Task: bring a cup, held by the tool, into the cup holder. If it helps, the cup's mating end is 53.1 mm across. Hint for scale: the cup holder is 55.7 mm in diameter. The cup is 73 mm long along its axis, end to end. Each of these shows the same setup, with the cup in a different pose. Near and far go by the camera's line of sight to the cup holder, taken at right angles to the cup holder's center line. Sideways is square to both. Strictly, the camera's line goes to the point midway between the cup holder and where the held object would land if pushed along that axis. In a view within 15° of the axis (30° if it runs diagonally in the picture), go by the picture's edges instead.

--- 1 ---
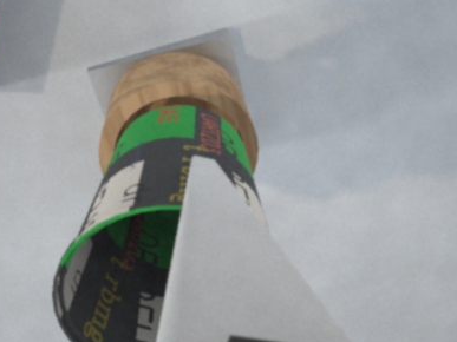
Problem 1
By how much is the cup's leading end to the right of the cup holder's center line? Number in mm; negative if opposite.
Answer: 0.4
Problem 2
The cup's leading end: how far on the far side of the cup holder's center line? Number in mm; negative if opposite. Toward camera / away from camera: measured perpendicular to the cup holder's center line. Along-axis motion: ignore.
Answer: -3.1
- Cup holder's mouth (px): (179, 156)
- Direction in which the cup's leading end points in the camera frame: [-0.03, -0.42, 0.91]

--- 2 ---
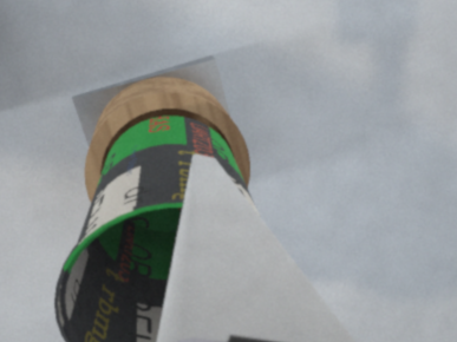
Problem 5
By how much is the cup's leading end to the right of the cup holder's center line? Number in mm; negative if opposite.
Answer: 0.3
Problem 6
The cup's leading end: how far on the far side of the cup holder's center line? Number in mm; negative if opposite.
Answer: 0.0
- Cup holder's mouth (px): (169, 173)
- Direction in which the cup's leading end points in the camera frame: [-0.10, -0.37, 0.93]

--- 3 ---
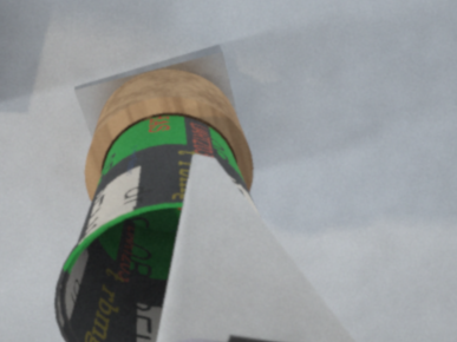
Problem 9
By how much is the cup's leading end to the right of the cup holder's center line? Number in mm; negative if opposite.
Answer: 0.0
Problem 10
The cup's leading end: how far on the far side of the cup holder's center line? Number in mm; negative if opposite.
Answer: 0.0
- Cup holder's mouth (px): (170, 176)
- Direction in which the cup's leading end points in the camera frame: [-0.10, -0.37, 0.93]

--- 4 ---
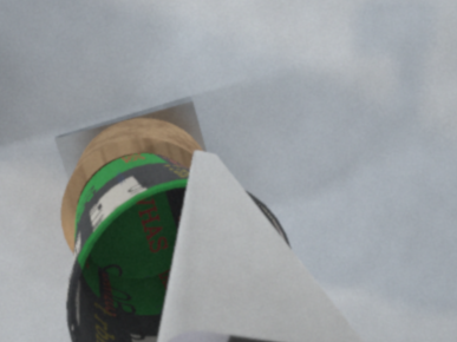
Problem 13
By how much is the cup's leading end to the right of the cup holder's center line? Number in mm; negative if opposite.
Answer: -0.1
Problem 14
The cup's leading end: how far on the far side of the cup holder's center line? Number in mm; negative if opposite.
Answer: -2.8
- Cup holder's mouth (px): (142, 215)
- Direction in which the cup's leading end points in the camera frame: [-0.31, -0.10, 0.95]

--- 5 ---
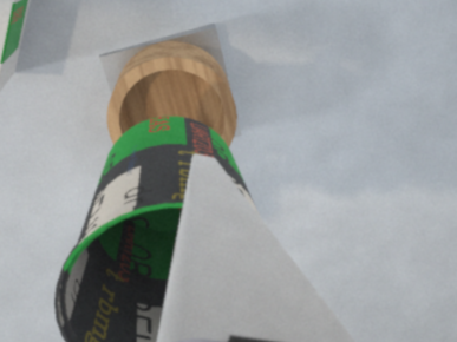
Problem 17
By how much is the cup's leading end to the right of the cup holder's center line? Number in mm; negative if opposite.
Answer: 0.0
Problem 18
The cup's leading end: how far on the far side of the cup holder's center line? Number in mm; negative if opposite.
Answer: 0.0
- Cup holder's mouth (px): (172, 120)
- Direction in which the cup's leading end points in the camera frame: [-0.10, -0.37, 0.93]

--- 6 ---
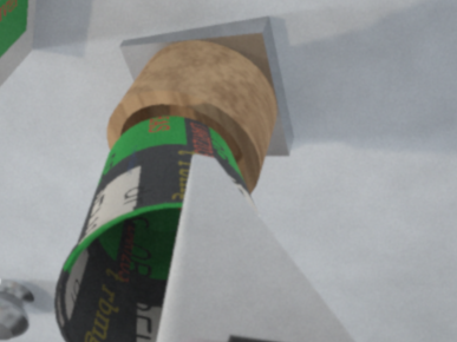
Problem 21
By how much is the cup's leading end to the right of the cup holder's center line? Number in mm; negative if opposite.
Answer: -0.3
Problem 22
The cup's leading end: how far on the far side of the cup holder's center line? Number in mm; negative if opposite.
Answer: -0.3
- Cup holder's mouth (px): (181, 156)
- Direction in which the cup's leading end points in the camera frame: [-0.10, -0.37, 0.93]

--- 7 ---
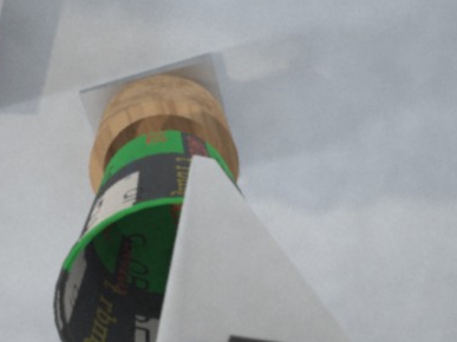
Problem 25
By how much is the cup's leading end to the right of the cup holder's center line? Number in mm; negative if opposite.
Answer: 0.7
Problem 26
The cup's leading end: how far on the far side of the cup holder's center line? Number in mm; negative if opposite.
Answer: -2.7
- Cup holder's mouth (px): (165, 171)
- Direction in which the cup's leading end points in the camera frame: [-0.12, -0.28, 0.95]

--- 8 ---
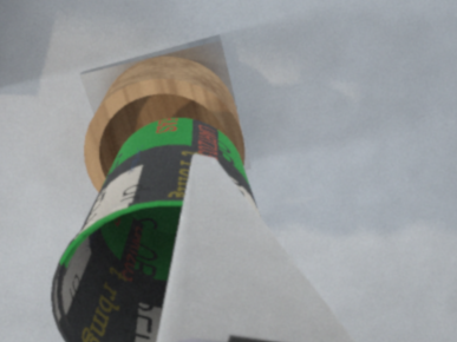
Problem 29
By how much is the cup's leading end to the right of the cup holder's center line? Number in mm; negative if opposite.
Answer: 6.7
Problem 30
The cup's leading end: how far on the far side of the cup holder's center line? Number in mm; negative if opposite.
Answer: 4.1
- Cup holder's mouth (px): (165, 156)
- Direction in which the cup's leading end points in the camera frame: [-0.04, -0.35, 0.94]
